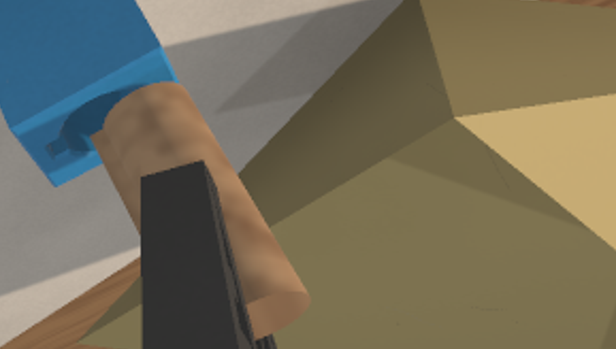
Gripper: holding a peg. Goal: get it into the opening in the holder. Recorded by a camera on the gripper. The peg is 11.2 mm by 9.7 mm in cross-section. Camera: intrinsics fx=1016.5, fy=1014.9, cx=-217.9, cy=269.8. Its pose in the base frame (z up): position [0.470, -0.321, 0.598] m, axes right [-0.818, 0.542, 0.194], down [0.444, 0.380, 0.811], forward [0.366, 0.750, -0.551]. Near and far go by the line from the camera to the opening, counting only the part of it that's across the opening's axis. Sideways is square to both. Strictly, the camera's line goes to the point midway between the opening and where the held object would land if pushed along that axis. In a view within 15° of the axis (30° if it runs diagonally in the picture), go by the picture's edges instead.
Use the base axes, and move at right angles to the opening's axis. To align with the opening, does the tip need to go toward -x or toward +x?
+x
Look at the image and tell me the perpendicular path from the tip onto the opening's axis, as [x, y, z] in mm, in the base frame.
[4.4, 0.0, 0.0]
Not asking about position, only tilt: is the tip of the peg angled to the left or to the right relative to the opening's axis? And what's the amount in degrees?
1 degree left
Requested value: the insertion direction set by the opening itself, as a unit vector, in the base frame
[0.00, 0.00, -1.00]
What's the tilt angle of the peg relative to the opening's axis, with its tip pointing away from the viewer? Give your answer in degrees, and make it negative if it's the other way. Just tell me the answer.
-1
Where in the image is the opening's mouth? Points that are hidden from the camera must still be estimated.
(105, 124)
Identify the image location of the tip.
(145, 112)
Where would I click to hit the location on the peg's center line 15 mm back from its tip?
(203, 217)
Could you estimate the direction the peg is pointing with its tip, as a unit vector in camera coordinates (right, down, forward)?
[-0.21, -0.81, 0.54]
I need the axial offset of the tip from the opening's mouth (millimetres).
1.2
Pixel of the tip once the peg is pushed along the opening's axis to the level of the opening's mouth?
(141, 105)
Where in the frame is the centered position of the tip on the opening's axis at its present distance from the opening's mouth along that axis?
(109, 132)
